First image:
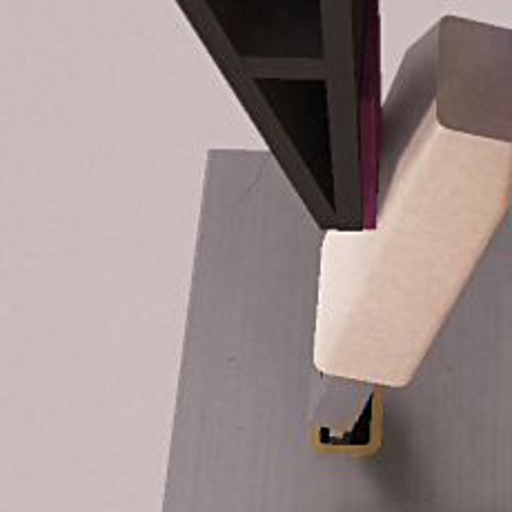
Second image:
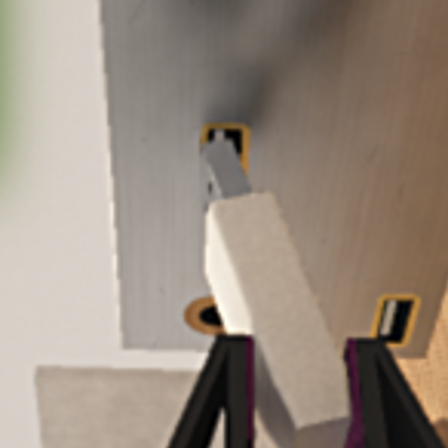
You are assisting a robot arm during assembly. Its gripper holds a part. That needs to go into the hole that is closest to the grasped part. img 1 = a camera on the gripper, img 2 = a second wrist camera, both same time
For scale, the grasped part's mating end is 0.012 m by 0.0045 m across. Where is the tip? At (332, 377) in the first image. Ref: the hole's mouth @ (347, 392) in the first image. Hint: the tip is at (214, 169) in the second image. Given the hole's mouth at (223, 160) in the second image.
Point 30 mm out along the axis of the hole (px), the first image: (337, 198)
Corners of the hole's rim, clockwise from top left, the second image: (207, 128), (243, 129), (239, 191), (205, 190)
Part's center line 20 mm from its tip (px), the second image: (254, 275)
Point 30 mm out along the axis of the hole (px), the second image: (222, 323)
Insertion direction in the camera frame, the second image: [0.03, -0.77, 0.64]
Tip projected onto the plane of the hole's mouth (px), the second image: (214, 158)
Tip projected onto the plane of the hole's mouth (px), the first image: (333, 389)
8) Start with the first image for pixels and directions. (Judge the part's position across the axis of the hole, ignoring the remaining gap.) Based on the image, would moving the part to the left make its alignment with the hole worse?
Yes
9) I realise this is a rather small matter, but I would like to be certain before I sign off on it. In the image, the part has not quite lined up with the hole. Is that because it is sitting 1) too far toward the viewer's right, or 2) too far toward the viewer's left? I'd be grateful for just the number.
2
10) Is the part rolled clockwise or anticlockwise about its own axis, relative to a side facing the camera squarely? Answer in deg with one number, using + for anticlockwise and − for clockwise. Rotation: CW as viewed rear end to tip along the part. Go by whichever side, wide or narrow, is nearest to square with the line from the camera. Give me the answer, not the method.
19
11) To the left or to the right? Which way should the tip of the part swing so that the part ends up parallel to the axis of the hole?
Right
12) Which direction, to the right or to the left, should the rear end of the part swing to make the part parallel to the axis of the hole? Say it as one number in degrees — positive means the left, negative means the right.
16
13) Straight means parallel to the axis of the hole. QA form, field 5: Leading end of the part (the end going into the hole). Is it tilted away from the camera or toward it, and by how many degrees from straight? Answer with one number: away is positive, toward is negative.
4°
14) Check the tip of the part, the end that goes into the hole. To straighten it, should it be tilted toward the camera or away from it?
Toward the camera
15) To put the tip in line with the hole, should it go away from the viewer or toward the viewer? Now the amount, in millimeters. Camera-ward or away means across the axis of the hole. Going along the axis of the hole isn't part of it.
Toward, 0.4 mm
